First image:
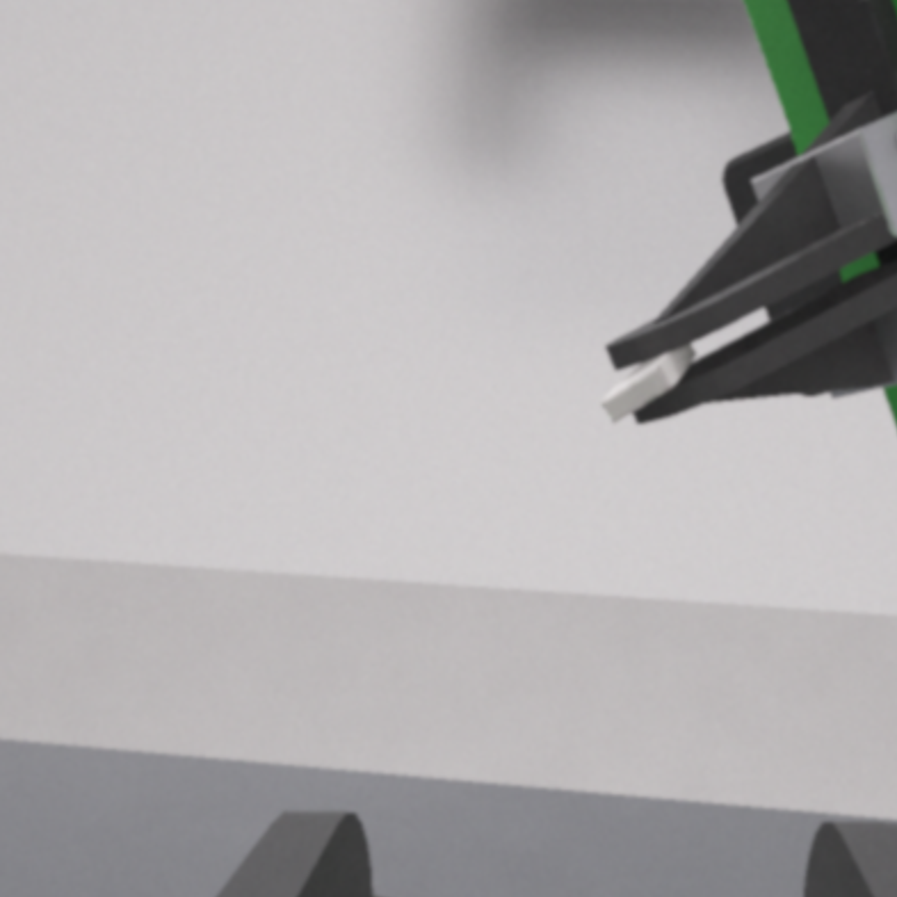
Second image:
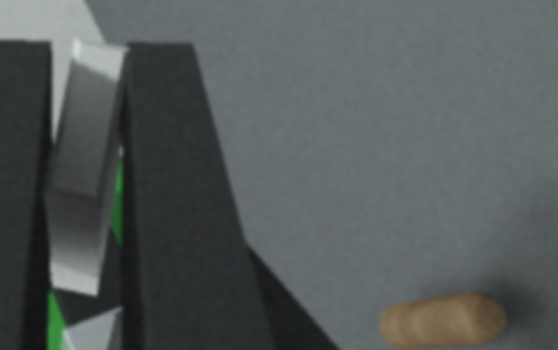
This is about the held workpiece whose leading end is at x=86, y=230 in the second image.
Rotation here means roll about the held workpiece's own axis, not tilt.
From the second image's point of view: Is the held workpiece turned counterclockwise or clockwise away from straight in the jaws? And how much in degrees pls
Clockwise, 10°
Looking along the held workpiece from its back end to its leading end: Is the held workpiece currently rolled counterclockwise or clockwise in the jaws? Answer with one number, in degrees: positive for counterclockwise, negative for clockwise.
-10
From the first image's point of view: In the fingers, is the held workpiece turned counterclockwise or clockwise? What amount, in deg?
Counterclockwise, 10°
